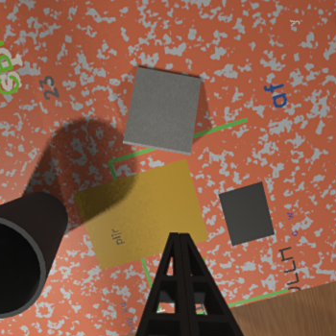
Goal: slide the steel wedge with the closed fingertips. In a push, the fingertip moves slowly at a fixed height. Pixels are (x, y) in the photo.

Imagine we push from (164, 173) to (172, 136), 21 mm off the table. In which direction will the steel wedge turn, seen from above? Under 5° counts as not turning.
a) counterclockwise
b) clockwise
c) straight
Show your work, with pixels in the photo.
In the photo, it goes mostly up.
The center of mass is at (161, 120).
The push's line passes right of the center of mass.
Pushing up, right of the center of mass, turns it counterclockwise.
Answer: a
